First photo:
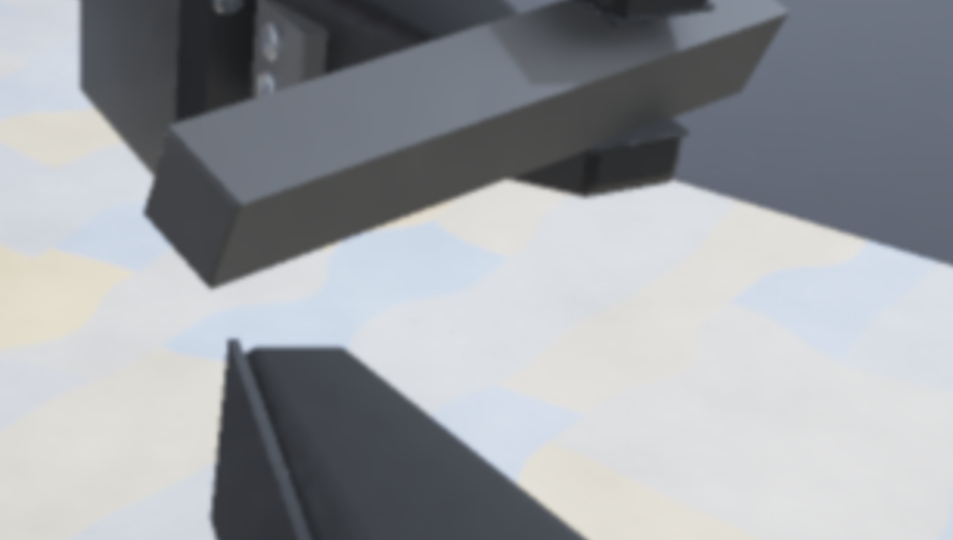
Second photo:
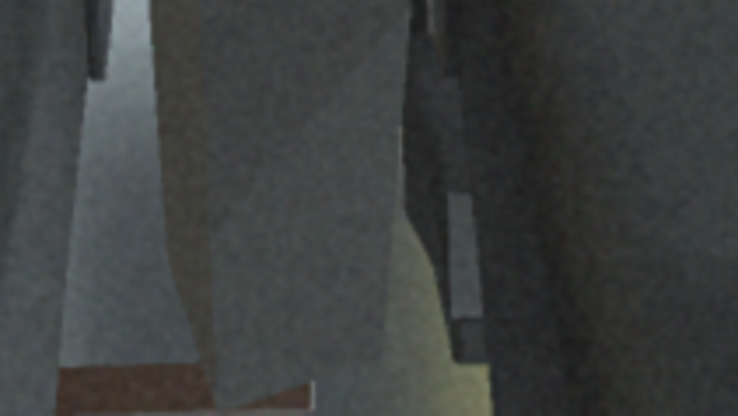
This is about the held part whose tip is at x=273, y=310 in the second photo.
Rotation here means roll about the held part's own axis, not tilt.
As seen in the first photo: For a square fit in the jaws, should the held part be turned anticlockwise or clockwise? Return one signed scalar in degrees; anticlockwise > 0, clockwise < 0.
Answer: 19
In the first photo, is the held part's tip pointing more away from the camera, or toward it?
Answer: toward
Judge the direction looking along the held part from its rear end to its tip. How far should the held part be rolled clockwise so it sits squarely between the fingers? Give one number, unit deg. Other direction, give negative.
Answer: 19
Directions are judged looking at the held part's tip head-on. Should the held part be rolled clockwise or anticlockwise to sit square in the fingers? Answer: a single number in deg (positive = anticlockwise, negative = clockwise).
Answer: 19
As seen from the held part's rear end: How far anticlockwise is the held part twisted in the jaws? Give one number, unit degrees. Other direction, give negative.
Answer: 19
